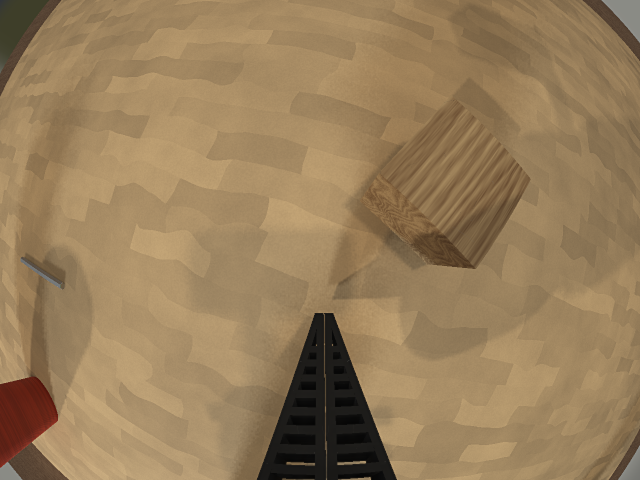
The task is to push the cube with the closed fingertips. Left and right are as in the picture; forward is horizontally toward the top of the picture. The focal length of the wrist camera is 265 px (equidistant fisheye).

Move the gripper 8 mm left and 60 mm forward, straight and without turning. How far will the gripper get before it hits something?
All the way
